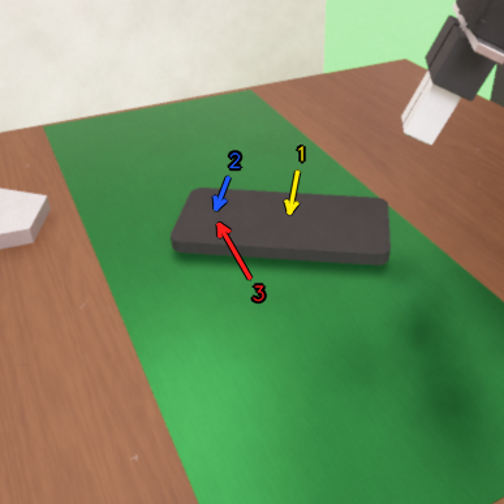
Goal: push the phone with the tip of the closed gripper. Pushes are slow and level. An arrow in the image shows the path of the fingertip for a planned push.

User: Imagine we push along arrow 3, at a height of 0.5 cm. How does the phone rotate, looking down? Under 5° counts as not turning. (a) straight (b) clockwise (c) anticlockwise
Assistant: b
